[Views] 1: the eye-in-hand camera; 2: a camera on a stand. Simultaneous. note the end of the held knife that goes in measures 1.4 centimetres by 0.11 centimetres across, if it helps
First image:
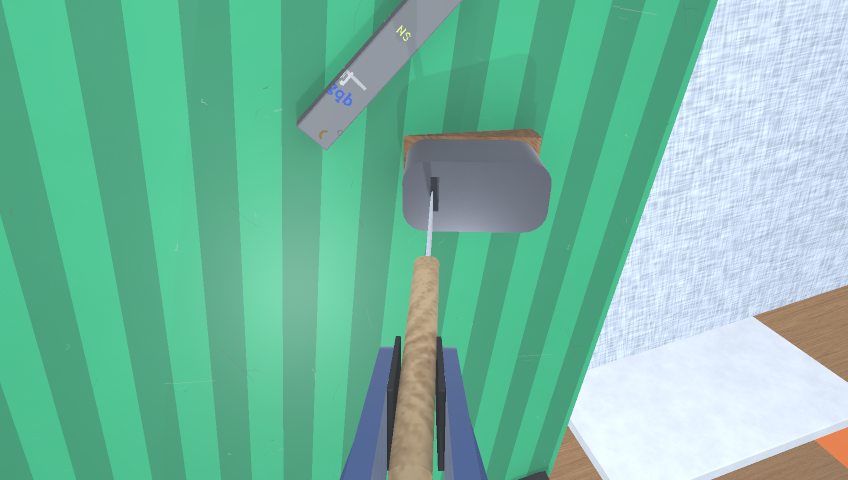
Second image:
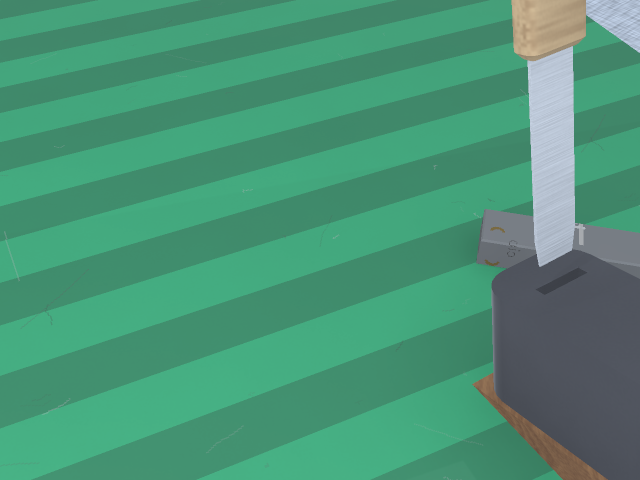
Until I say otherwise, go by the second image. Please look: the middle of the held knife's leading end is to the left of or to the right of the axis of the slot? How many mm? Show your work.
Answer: Tip at (555, 258), slot at (561, 280)
Gap along the axis ≈ 7.5 mm
Pushed straight in, it lands at (555, 280)
Its miss has a component of 6.6 px to the left
Scale that way ≈ 3.72 px/mm
Offset = 6.6 / 3.72 = 1.8 mm
Final answer: 1.8 mm left
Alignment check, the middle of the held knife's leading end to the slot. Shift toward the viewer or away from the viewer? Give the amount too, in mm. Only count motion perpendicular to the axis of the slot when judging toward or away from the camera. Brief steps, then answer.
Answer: The second image: tip at (555, 258), slot at (561, 280)
The first image: tip at (432, 204), slot at (434, 194)
Let g be the gap along the axis, d the offset away from the second image's camera, and s the offset to the right in the second image
s ≈ -1.8 mm
In the second image it looks 6.0 mm out along the axis: 0.83 g + 0.55 d = 6.0
In the first image it looks 4.2 mm out along the axis: 0.37 g - 0.68 d - 0.63 s = 4.2
Solving: g = 7.5 mm, d = -0.4 mm
Final answer: 0.4 mm away
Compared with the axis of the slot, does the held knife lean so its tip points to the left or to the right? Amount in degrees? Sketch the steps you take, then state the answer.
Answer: Tip at (555, 258)
50 mm back along its center line: (551, 85)
If it were straight, that would be at (558, 85)
The difference has a component of 7.4 px to the left
At about 4.21 px/mm, that's 7.4 / 4.21 = 1.8 mm
Its rear end leans asin(1.8 / 50) = 2° that way, so its tip points to the right
Final answer: 2° right
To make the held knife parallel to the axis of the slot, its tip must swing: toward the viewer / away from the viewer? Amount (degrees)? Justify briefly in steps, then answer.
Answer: If it were straight, the held knife would be seen about 58° from end-on
It's seen about 58° from end-on
Its rear end leans 58 - 58 = 0°
Final answer: 0°
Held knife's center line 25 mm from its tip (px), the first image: (430, 230)
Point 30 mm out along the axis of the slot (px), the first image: (434, 222)
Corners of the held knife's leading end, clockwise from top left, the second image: (538, 266), (570, 249), (572, 250), (540, 266)
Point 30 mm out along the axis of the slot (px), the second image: (563, 184)
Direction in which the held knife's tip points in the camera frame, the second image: [0.15, 0.86, 0.49]
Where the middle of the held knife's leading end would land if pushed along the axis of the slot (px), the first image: (432, 197)
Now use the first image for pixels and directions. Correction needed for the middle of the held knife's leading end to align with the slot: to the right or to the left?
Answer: Right
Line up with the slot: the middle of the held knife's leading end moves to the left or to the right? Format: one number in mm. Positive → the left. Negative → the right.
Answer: -1.0
